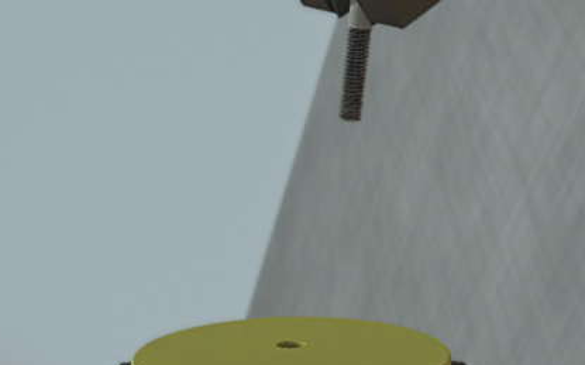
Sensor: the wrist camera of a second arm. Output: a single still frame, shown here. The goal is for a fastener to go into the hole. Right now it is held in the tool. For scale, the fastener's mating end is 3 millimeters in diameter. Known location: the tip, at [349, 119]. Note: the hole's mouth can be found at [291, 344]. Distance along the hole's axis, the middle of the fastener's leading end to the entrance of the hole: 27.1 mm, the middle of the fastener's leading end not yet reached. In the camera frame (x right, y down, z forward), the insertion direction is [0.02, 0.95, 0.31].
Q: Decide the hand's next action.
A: Swing the fastener's back end 6.7° to the left and 6.6° further from the camera, pivoting on its tip. Move the fastener 0.0074 m to the left and 0.0027 m nearer to the camera. Then slide it straight in.

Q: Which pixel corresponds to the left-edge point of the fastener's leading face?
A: [337, 118]

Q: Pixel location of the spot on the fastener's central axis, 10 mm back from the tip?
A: [359, 33]

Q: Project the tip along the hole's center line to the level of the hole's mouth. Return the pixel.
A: [349, 338]

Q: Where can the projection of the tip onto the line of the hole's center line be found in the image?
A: [287, 122]

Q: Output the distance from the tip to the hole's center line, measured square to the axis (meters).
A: 0.0079 m
